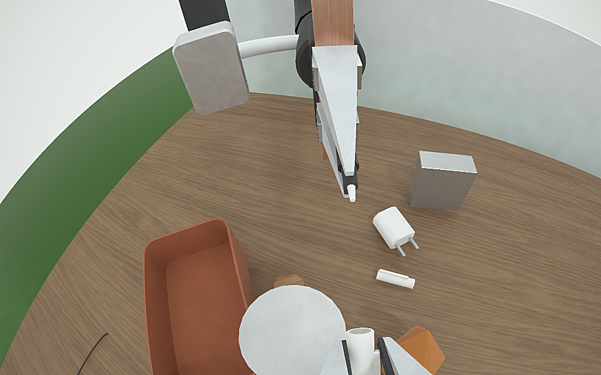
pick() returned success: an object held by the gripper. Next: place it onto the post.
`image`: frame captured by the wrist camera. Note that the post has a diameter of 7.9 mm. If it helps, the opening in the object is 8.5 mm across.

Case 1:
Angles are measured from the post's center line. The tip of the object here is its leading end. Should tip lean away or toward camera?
away
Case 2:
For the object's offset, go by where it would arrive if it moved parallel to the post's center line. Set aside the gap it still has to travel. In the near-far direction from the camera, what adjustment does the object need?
Move it nearer the camera.
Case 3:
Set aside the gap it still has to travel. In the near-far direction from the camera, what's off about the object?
It's too far from the camera.
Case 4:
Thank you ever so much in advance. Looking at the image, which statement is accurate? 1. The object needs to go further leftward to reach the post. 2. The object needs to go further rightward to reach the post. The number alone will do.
2
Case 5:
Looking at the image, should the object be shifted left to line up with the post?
No
